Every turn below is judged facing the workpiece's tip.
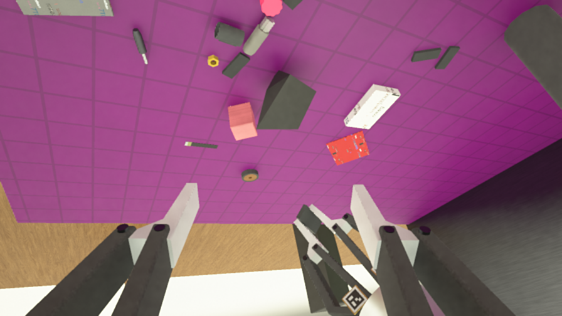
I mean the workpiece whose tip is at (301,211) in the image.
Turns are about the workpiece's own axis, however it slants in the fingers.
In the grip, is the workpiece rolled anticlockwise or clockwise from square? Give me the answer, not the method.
anticlockwise

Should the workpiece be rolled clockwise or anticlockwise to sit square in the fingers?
clockwise
